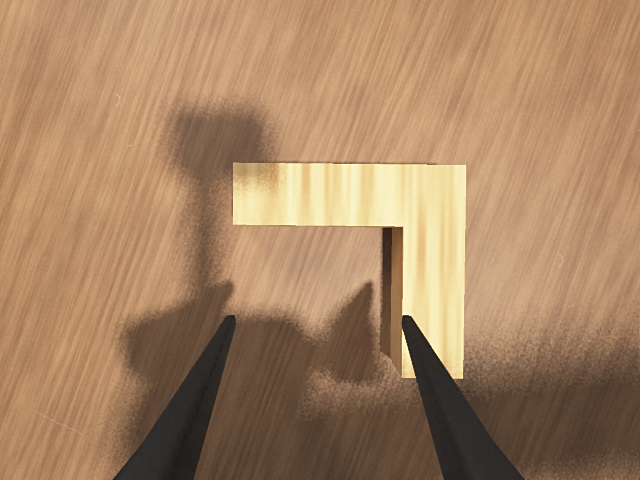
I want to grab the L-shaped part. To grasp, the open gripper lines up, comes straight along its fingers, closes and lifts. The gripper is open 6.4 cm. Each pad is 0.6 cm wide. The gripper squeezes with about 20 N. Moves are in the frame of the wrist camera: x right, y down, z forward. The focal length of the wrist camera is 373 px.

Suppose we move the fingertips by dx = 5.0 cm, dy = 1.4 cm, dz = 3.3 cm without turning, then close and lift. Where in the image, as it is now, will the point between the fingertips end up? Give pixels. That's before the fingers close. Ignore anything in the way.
(424, 335)

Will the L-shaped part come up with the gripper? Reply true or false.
true

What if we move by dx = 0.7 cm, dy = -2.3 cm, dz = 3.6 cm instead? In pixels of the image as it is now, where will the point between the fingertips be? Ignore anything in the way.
(334, 256)

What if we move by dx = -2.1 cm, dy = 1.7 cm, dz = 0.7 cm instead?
(266, 359)
